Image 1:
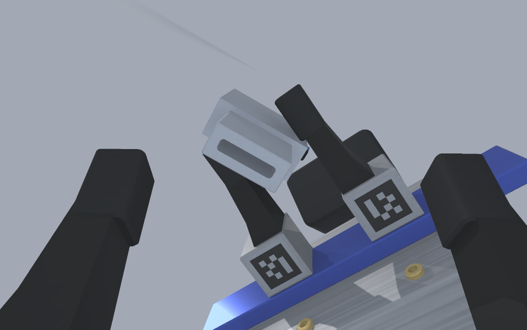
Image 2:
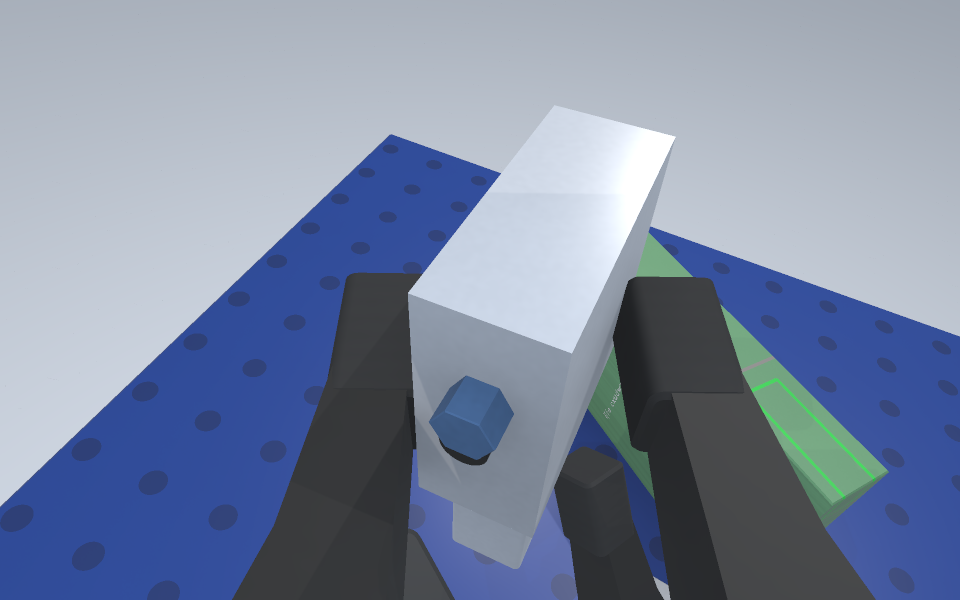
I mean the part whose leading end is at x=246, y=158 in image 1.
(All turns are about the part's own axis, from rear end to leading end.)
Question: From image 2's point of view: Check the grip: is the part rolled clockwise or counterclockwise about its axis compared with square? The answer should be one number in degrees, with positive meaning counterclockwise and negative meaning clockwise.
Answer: -25.0
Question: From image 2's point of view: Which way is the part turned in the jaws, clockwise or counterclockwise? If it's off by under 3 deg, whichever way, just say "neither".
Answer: Clockwise
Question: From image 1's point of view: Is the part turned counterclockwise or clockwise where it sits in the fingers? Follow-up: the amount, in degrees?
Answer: 25.0 deg counterclockwise
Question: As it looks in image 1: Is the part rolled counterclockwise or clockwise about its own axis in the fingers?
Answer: Counterclockwise
